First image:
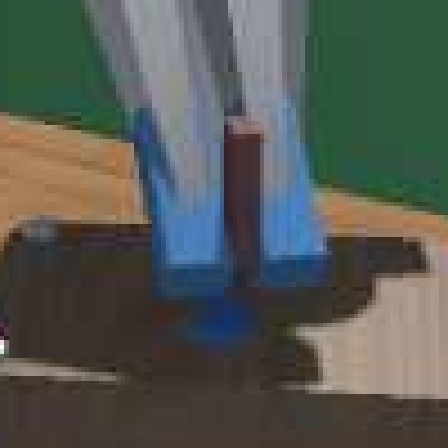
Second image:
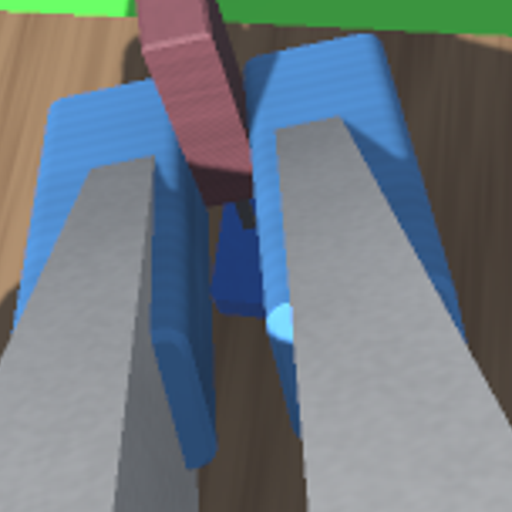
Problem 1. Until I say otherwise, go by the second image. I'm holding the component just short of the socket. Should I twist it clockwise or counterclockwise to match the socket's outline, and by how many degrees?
Clockwise, 17 degrees.
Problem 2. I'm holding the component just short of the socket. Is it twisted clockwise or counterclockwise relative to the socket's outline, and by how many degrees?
Counterclockwise, 17 degrees.
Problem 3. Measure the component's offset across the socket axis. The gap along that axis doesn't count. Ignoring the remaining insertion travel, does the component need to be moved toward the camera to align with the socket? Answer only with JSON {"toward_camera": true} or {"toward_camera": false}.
{"toward_camera": true}
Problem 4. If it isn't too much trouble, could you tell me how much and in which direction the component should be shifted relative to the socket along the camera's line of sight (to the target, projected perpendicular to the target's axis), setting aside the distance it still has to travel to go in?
2.0 mm toward the camera
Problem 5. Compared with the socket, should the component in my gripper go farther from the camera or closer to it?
It should go closer to the camera.
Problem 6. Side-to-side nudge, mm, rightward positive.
1.6 mm
